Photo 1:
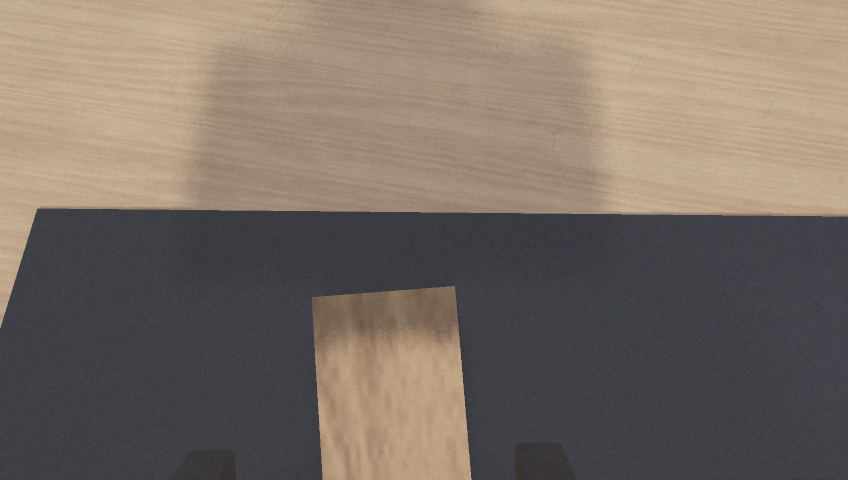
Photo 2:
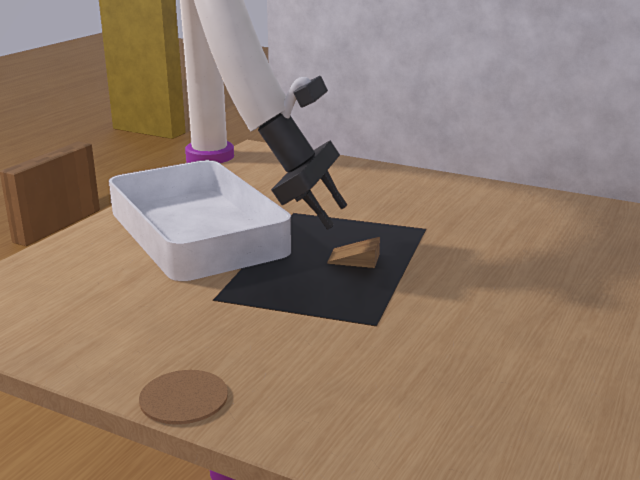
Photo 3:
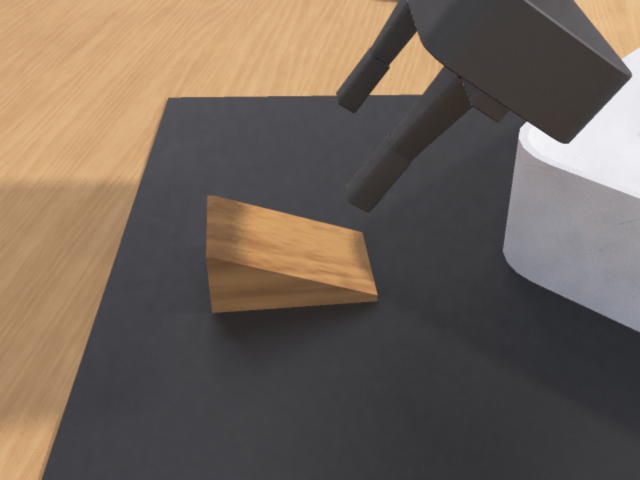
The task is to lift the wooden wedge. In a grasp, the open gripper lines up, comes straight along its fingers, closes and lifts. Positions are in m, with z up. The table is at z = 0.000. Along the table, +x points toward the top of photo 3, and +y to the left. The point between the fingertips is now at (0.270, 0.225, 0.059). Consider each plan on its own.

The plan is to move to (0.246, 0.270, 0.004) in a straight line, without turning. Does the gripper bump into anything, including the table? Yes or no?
Yes

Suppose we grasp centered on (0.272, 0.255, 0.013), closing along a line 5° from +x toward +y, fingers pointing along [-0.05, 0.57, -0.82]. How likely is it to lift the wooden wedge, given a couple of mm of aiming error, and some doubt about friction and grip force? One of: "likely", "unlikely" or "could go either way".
likely

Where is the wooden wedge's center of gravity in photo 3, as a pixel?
(269, 256)

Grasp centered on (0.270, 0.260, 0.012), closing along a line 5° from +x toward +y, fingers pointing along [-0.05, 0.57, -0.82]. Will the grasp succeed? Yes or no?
Yes

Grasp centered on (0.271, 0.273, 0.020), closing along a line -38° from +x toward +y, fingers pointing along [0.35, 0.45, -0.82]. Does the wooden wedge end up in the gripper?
No

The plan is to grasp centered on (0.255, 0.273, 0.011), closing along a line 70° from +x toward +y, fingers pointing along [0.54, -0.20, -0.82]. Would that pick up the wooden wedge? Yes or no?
No

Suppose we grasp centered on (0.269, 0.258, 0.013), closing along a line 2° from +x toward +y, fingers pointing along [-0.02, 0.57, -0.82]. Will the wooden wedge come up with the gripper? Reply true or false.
true

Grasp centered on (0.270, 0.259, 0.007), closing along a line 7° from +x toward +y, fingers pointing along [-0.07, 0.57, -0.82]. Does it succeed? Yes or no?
Yes

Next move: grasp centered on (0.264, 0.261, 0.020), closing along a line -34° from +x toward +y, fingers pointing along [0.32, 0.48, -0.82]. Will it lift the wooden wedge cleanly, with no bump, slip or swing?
No
